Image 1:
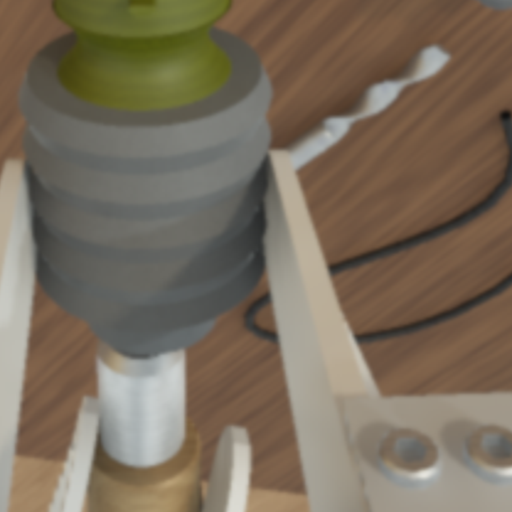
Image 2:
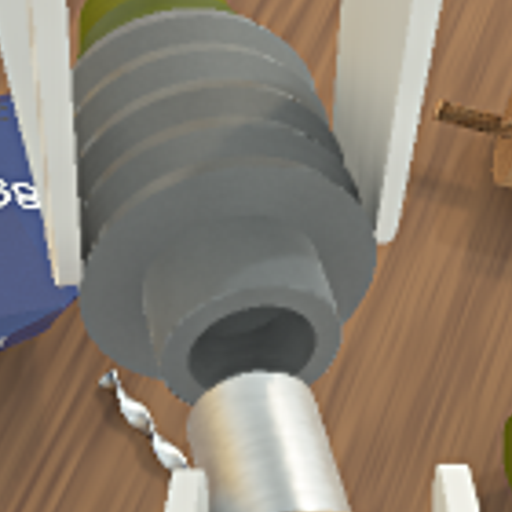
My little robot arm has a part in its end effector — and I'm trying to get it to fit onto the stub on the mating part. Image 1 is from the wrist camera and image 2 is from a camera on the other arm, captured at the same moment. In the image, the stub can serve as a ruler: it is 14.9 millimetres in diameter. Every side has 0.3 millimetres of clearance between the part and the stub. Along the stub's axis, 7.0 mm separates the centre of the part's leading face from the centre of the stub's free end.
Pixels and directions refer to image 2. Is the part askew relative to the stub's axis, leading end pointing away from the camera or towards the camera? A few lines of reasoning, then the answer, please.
Leading end at [252, 352]
50 mm back along its center line: [173, 89]
If it were straight, that would be at [178, 99]
The difference has a component of 10.8 px towards the camera
At about 5.74 px/mm, that's 10.8 / 5.74 = 1.9 mm
Its tail end leans asin(1.9 / 50) = 2° that way, so its leading end points away from the camera
So: away
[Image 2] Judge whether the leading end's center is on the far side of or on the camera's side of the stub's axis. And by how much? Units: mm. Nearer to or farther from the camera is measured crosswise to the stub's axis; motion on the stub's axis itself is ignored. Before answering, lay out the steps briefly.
Image 2: leading end at [252, 352], stub at [248, 404]
Image 1: leading end at [152, 308], stub at [140, 337]
Let g be the gap along the axis, d the offset away from image 2's camera, and s the offset to the right in image 2
s ≈ 2.2 mm
In image 2 it looks 5.8 mm out along the axis: 0.76 g - 0.65 d + 0.01 s = 5.8
In image 1 it looks 4.5 mm out along the axis: 0.76 g + 0.63 d - 0.14 s = 4.5
Solving: g = 7.0 mm, d = -0.8 mm
So: camera's side, 0.8 mm
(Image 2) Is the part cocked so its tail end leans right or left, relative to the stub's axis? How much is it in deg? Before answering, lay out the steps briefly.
Leading end at [252, 352]
50 mm back along its center line: [173, 89]
If it were straight, that would be at [178, 99]
The difference has a component of 3.2 px left
At about 7.16 px/mm, that's 3.2 / 7.16 = 0.4 mm
Its tail end leans asin(0.4 / 50) = 0° that way
So: 0°
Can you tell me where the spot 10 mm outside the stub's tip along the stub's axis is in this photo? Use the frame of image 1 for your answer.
[139, 288]
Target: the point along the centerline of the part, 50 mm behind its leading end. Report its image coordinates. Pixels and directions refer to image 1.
[143, 35]
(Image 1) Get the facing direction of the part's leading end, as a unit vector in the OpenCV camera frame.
[0.02, 0.90, 0.43]
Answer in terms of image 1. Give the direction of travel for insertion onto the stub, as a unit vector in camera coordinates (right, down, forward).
[0.01, 0.92, 0.40]
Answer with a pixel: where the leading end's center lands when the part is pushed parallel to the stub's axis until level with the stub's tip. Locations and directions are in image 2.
[265, 395]
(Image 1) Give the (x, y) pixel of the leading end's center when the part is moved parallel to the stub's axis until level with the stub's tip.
[152, 341]
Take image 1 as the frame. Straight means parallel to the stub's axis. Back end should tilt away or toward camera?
away
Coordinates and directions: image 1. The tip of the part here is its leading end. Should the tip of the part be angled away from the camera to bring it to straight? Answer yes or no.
no
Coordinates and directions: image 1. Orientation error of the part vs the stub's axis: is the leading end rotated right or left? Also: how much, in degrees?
right, 1°
